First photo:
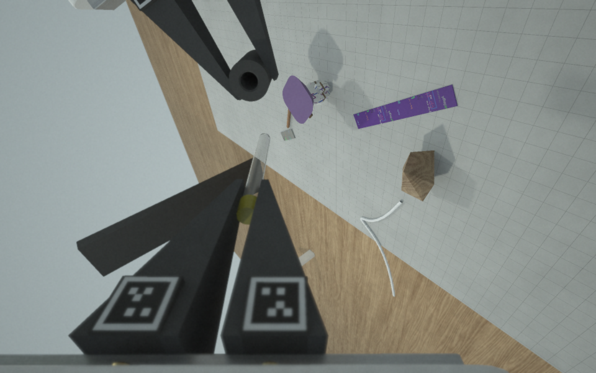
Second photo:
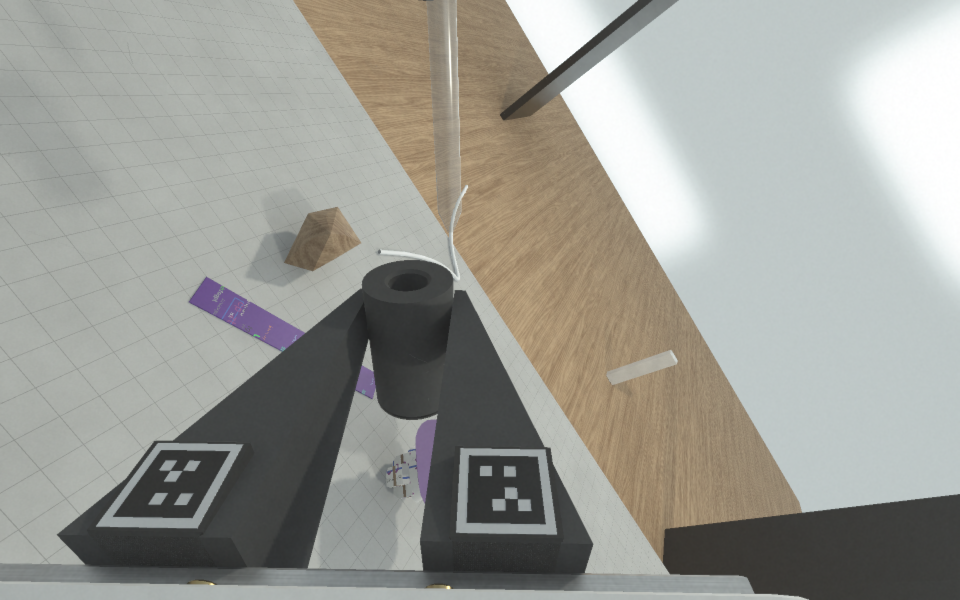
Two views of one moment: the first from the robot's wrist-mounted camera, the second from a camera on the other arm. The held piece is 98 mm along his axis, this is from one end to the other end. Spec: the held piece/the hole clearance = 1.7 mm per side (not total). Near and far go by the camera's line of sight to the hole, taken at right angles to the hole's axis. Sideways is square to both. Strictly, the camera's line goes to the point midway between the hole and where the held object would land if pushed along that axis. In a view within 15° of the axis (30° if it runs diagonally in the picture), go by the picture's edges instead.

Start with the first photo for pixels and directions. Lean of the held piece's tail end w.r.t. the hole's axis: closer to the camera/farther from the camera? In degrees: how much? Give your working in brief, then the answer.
Tip at [265, 134]
50 mm back along its center line: [258, 166]
If it were straight, that would be at [256, 166]
The difference has a component of 1.0 px closer to the camera
At about 1.37 px/mm, that's 1.0 / 1.37 = 0.7 mm
Its tail end leans asin(0.7 / 50) = 1° that way, so its tip points farther from the camera
Final answer: 1° closer
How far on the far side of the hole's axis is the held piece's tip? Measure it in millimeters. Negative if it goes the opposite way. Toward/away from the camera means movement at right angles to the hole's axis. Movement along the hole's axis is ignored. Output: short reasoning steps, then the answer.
The first photo: tip at [265, 134], hole at [248, 81]
The second photo: tip at [450, 231], hole at [408, 279]
Let g be the gap along the axis, d the offset away from the first photo's camera, and s the offset to the right in the first photo
s ≈ 25.3 mm
In the first photo it looks 24.3 mm out along the axis: 0.29 g + 0.94 d - 0.2 s = 24.3
In the second photo it looks 17.4 mm out along the axis: 0.88 g + 0.2 d + 0.43 s = 17.4
Solving: g = 0.3 mm, d = 31.1 mm
Final answer: 31.1
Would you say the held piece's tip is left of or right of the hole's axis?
right
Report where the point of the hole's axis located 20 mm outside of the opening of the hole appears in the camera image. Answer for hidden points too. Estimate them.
[243, 89]
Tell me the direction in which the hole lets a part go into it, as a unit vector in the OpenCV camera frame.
[0.02, -0.56, 0.83]
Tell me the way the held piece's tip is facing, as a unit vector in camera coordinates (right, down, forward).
[-0.01, -0.56, 0.83]
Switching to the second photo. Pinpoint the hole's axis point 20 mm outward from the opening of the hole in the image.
[403, 218]
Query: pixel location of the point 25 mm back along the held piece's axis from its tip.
[447, 165]
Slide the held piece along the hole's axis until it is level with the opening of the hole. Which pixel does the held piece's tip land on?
[450, 231]
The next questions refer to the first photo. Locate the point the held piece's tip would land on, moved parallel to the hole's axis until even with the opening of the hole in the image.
[265, 134]
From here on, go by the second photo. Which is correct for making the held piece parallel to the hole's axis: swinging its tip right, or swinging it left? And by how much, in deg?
1° left
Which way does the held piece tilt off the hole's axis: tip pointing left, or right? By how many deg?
1° right
